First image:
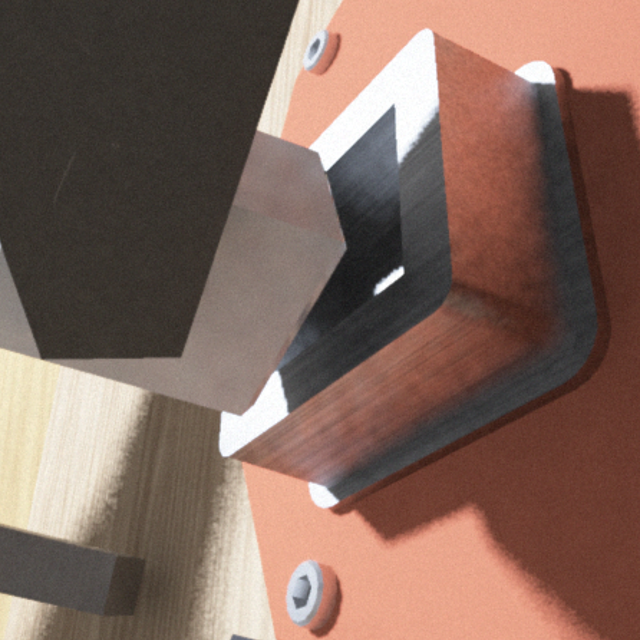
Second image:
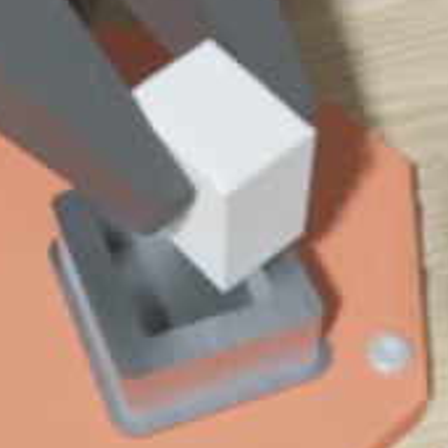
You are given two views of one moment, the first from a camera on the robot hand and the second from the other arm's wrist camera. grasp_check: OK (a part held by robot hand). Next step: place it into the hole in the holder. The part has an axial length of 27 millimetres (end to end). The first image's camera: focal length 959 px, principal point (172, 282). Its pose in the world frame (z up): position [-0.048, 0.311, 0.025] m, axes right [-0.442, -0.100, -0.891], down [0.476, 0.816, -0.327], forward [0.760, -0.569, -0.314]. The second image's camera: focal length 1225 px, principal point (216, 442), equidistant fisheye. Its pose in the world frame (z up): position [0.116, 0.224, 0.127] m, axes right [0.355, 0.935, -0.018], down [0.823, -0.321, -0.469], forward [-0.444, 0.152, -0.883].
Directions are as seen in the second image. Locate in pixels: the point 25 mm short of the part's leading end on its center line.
(217, 116)
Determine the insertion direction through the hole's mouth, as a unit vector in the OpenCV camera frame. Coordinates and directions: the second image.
[0.02, 0.47, 0.88]
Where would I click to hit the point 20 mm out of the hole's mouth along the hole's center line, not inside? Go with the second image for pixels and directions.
(175, 162)
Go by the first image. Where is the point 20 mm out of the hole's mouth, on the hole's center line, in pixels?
(129, 177)
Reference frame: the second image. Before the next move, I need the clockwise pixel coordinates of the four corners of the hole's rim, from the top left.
(92, 211), (214, 174), (276, 297), (145, 339)
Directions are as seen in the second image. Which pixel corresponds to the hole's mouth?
(181, 252)
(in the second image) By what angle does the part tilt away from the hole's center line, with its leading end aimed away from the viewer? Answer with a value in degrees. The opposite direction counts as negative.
7
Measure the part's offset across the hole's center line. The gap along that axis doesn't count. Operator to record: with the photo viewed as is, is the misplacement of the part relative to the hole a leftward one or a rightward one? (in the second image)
Rightward
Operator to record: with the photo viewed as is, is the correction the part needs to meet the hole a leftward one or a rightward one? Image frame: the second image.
Leftward
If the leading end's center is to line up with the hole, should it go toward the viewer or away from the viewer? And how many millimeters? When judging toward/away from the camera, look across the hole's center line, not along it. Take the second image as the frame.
Toward, 2.8 mm
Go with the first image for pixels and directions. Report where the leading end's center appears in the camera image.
(290, 286)
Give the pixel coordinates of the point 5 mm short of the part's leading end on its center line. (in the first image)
(239, 270)
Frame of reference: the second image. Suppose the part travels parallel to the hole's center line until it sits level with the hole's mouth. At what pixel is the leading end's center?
(217, 235)
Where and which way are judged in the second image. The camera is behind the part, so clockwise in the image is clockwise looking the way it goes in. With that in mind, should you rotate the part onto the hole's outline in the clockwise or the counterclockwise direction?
Rotate it in the clockwise direction.
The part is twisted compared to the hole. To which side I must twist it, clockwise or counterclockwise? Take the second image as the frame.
Clockwise
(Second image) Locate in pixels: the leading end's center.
(217, 220)
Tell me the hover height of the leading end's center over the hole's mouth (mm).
3.7 mm
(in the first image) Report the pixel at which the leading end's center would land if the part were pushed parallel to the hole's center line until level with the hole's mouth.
(324, 299)
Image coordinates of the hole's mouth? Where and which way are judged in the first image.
(319, 252)
